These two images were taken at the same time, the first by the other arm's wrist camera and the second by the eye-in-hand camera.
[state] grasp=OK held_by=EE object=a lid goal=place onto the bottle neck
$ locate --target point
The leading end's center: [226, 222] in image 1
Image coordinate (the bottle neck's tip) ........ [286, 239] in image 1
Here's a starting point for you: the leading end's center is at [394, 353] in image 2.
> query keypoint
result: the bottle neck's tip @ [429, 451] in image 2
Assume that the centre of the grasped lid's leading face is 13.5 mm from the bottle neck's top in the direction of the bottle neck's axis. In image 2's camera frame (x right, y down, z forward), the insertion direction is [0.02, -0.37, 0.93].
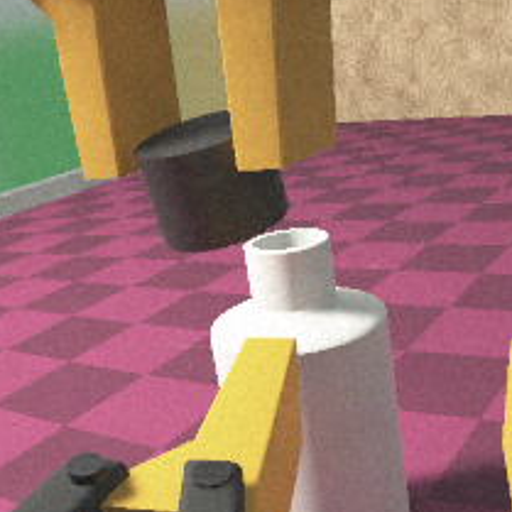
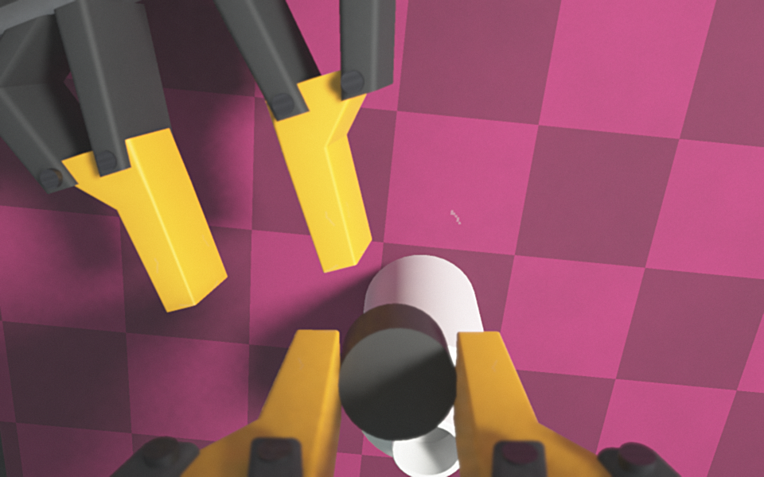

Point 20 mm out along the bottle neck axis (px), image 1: [273, 147]
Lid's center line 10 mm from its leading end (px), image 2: [396, 372]
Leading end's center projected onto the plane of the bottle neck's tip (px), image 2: [395, 322]
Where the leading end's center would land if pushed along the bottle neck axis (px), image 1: [239, 298]
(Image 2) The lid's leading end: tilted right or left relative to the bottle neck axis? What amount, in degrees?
Left, 2.9 degrees
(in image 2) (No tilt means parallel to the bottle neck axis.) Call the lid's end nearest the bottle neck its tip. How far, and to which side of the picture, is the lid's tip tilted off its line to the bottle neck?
2.9° to the left
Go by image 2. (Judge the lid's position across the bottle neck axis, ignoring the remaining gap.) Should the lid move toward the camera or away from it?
away
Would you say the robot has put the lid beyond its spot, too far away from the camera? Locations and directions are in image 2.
No
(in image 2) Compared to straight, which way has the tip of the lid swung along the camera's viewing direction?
Away from the camera
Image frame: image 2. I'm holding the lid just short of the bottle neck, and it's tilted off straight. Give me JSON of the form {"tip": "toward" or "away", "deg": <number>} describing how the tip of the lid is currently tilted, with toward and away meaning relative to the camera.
{"tip": "away", "deg": 10.8}
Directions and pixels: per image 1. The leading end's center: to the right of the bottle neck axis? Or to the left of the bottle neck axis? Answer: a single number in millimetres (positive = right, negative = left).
-10.6
